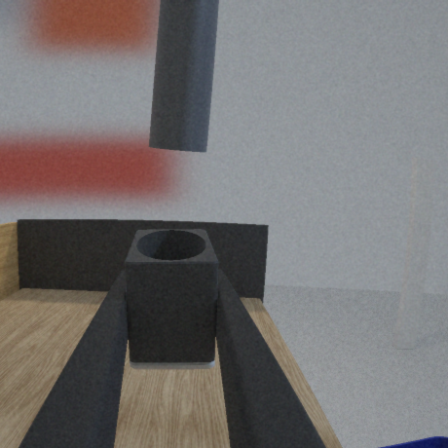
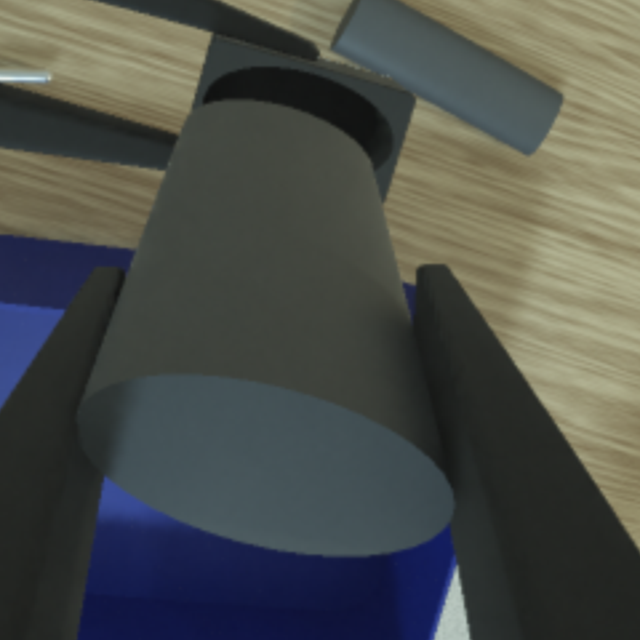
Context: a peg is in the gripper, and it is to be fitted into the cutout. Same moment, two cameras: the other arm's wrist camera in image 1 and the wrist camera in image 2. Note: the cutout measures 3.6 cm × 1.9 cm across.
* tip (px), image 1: (177, 148)
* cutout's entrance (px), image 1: (171, 242)
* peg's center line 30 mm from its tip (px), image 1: (186, 35)
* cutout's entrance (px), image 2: (298, 123)
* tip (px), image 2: (278, 150)
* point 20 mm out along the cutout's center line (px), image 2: (305, 140)
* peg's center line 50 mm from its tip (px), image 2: (274, 257)
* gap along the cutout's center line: 25.8 mm
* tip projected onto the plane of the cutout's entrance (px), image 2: (273, 127)
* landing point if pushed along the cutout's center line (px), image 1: (178, 246)
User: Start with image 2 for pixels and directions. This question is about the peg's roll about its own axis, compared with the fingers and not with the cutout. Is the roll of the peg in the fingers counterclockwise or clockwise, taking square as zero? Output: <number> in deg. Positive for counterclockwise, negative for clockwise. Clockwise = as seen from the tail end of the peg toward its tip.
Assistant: -17
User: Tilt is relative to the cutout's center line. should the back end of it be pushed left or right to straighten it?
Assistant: right
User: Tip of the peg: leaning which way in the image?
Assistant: Right
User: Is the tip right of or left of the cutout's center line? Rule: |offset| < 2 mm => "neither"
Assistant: left
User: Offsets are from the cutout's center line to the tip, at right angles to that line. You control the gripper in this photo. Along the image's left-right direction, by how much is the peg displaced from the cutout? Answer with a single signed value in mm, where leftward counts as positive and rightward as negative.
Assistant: +4.7 mm
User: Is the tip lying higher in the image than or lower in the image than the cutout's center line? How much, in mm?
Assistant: lower, 0.7 mm
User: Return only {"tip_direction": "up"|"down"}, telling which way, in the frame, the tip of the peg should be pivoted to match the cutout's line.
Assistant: {"tip_direction": "down"}
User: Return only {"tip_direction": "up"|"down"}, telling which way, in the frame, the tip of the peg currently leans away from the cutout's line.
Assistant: {"tip_direction": "up"}
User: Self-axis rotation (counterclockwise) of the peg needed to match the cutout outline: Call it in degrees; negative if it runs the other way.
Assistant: 1
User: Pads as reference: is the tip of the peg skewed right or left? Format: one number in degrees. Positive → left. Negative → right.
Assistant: -1
